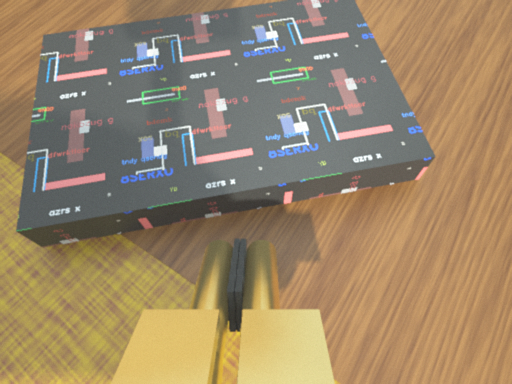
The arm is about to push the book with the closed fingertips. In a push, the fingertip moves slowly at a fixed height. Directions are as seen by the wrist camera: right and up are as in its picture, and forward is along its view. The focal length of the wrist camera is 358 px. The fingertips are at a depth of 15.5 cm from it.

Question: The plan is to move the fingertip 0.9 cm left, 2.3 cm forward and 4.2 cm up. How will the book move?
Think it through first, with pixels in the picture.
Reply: The push goes from (241, 256) to (225, 163).
In the picture, it goes mostly up.
The center of mass is at (217, 101).
The push's line passes through the center of mass.
Pushing up, through the center of mass, slides it with almost no turn.
Answer: It slides along with almost no turn.

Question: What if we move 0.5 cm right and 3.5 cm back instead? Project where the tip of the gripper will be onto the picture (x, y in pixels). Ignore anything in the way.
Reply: (250, 274)
